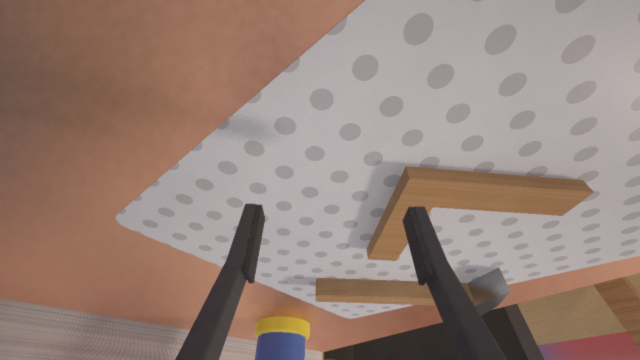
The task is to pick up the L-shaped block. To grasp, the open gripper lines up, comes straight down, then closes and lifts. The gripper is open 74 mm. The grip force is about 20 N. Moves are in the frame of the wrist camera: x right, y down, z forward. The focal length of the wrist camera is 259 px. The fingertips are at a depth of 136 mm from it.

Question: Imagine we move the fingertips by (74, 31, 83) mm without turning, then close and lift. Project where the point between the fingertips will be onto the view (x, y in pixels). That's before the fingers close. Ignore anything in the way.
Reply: (416, 237)

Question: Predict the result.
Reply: It's held firmly, and lifts cleanly.
